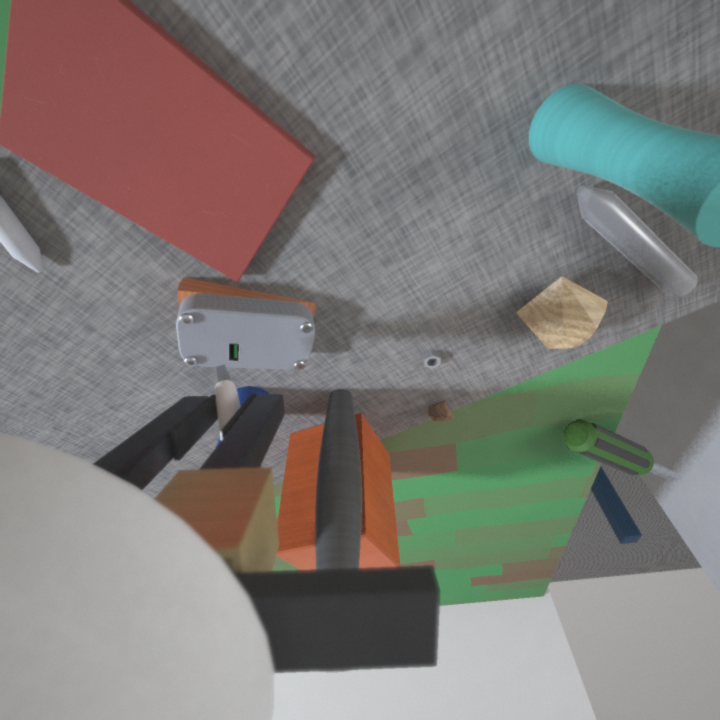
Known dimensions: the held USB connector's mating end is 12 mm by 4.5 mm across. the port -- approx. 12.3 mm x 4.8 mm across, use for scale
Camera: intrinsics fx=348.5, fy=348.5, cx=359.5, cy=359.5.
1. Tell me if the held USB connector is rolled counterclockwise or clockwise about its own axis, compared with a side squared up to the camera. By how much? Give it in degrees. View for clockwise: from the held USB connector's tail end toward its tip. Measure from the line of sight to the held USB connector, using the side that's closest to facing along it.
9 deg counterclockwise
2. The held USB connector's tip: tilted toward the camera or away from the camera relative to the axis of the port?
away
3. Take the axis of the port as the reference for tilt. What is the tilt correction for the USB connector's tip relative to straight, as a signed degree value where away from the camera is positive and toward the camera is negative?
-7°
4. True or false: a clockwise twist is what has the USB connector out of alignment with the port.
False
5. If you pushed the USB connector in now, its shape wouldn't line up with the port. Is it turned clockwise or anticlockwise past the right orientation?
It's turned anticlockwise past it.
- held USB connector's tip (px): (223, 374)
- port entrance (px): (233, 352)
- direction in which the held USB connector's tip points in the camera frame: [-0.37, -0.61, 0.70]
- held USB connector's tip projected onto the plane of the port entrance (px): (225, 352)
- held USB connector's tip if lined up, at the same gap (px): (232, 373)
